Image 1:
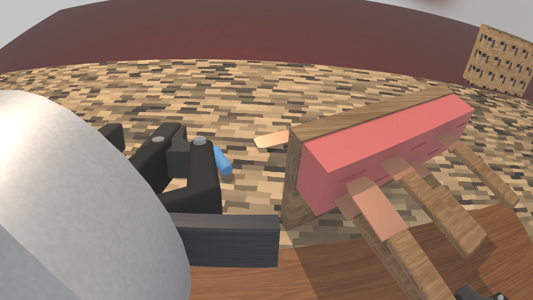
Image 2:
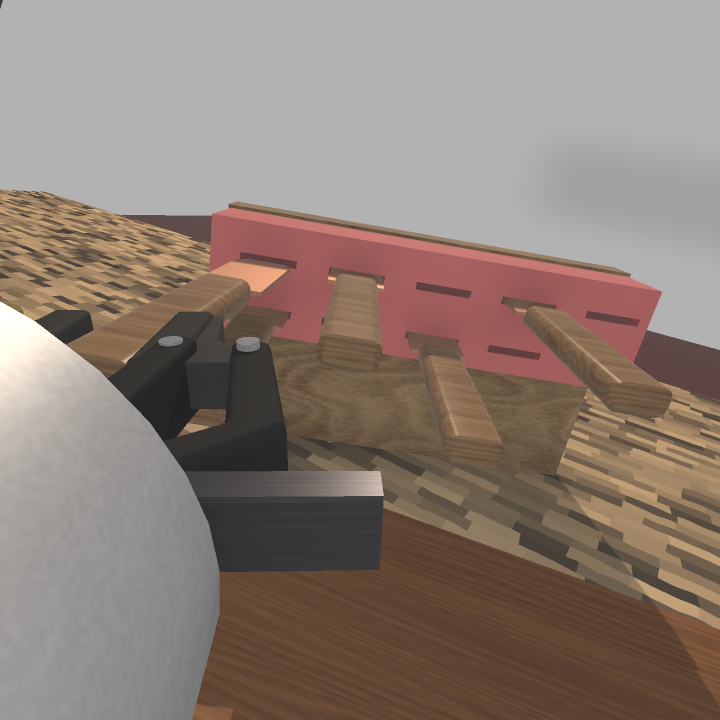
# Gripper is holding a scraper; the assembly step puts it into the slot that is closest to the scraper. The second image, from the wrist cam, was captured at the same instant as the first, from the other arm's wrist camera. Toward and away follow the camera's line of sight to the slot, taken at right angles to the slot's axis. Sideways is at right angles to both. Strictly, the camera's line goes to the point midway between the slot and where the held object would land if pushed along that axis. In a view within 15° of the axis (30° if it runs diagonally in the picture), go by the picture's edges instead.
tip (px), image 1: (355, 179)
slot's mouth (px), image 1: (352, 176)
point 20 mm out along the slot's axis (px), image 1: (367, 193)
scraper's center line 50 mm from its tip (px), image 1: (392, 229)
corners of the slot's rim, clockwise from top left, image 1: (339, 180), (366, 168), (364, 172), (338, 183)
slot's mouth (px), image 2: (268, 260)
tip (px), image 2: (266, 262)
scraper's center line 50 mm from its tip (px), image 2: (231, 285)
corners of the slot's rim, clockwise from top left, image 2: (240, 251), (297, 261), (296, 269), (239, 259)
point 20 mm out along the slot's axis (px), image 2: (259, 268)
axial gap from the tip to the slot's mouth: 4 mm
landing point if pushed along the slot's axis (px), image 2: (268, 261)
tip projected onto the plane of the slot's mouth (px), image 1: (352, 176)

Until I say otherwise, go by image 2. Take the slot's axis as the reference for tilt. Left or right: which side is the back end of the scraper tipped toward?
Left

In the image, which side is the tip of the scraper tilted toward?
Right

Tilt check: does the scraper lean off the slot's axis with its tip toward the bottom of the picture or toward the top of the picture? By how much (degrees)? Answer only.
down, 1 degree

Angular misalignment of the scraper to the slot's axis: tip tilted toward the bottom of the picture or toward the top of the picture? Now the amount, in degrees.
down, 1 degree

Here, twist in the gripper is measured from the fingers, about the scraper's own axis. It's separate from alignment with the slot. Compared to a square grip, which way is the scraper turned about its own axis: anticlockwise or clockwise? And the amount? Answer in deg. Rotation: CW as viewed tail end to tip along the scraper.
clockwise, 8 degrees
